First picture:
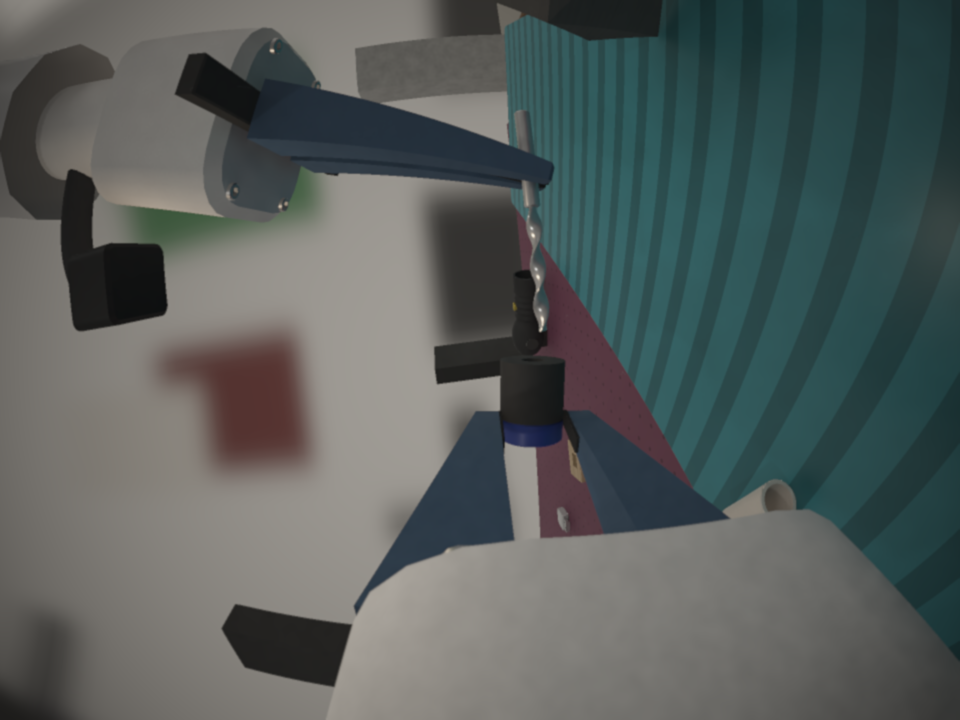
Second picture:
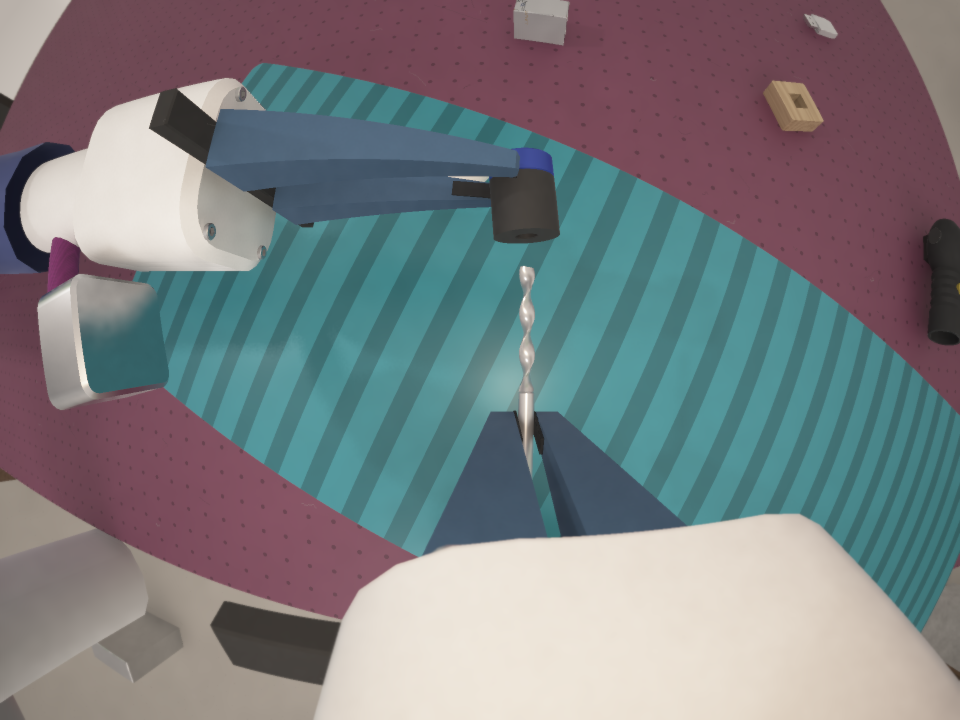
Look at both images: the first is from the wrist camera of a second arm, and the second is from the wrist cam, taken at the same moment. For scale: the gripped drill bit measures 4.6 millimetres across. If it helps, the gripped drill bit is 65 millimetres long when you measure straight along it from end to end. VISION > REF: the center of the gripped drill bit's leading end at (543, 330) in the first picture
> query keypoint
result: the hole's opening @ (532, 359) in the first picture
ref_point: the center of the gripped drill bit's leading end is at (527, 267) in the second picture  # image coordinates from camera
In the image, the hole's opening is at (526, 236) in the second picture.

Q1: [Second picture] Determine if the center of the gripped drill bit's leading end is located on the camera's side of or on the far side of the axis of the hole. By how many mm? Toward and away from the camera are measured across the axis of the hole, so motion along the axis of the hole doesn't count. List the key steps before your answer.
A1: The second picture: leading end at (527, 267), hole at (526, 236)
The first picture: leading end at (543, 330), hole at (532, 359)
Let g be the gap along the axis, d the offset away from the second picture's camera, and s the offset to the right in the second picture
s ≈ -0.6 mm
In the second picture it looks 9.2 mm out along the axis: 0.97 g + 0.22 d = 9.2
In the first picture it looks 2.8 mm across the axis (right is positive): 0.96 d - 0.27 s = 2.8
Solving: g = 8.9 mm, d = 2.7 mm
Final answer: Far side, 2.7 mm
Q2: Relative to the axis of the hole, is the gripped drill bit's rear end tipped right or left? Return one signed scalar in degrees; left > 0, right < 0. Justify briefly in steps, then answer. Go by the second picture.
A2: Leading end at (527, 267)
50 mm back along its center line: (525, 441)
If it were straight, that would be at (537, 437)
The difference has a component of 11.4 px left
At about 3.44 px/mm, that's 11.4 / 3.44 = 3.3 mm
Its rear end leans asin(3.3 / 50) = 4° that way, so its leading end points right
Final answer: 4
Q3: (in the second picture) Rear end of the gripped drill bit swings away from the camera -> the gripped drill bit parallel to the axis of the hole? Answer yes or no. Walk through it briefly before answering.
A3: If it were straight, the gripped drill bit would be seen about 81° from end-on
It's seen about 75° from end-on
Its rear end leans 81 - 75 = 6° towards the camera, so its leading end points away from the camera
Final answer: Yes
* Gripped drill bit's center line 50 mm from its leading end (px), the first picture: (527, 159)
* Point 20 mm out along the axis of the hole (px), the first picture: (533, 291)
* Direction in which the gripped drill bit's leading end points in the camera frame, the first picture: [0.10, 0.97, 0.22]
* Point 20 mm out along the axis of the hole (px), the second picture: (531, 305)
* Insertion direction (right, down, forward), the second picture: [-0.06, -1.00, -0.06]
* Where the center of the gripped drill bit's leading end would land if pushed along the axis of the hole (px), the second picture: (524, 238)
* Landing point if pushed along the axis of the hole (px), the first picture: (542, 359)
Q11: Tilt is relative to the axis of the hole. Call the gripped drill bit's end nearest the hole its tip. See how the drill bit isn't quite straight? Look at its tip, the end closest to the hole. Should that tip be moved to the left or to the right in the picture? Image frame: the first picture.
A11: Left
